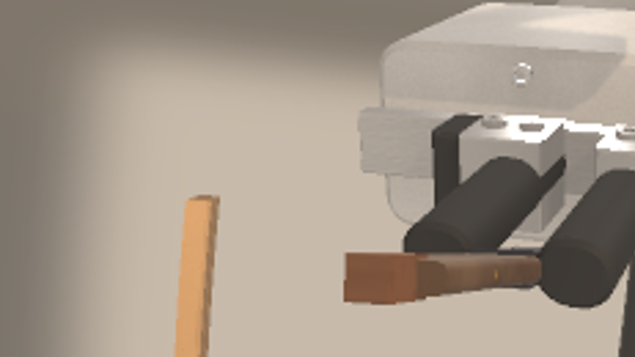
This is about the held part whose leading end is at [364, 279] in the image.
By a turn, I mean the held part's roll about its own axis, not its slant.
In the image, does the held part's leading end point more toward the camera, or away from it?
toward
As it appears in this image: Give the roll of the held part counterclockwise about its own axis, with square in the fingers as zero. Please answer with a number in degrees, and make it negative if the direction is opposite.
4.5
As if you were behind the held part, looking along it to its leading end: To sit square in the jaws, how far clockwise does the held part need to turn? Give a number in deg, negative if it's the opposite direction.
-4.5
